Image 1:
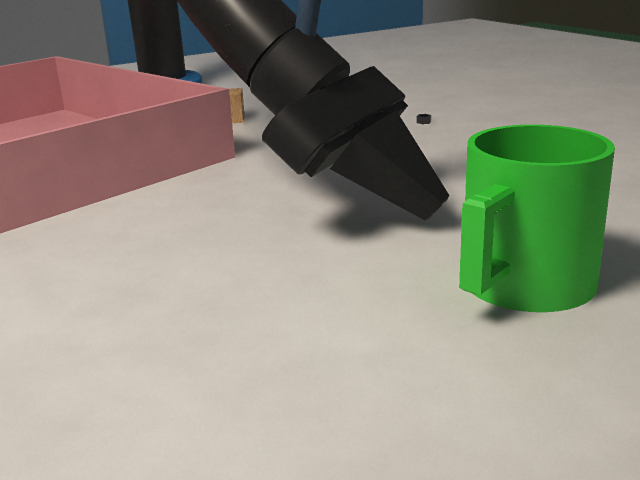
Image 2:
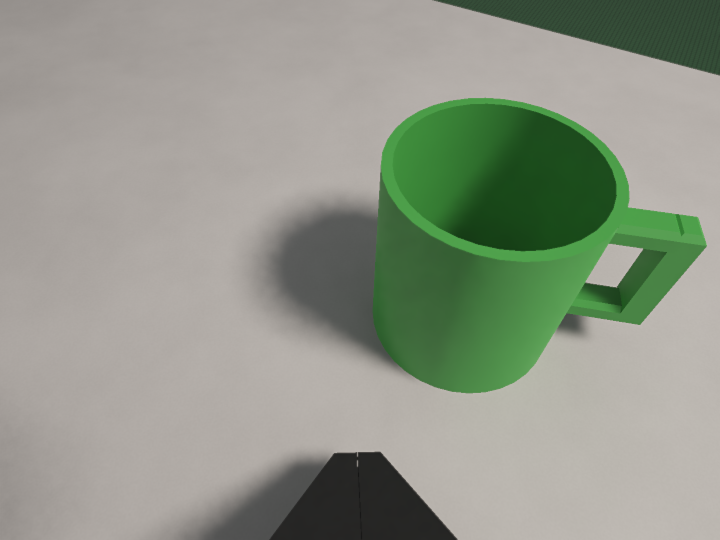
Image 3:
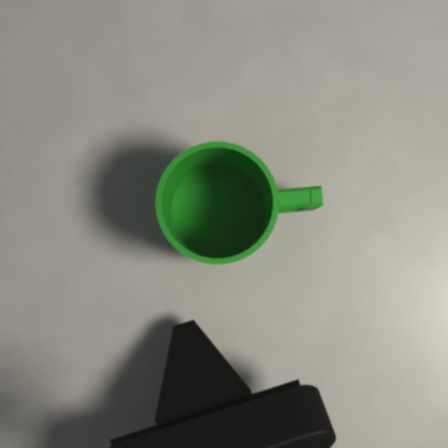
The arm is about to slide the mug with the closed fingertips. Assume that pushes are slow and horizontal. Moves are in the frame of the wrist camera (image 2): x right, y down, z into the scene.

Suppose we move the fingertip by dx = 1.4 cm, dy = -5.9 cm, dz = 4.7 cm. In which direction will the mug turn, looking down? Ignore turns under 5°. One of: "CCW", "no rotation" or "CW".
CW

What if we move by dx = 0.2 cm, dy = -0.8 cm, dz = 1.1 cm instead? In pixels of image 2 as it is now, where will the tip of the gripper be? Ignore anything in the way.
(363, 438)

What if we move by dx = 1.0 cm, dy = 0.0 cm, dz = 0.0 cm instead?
(390, 475)
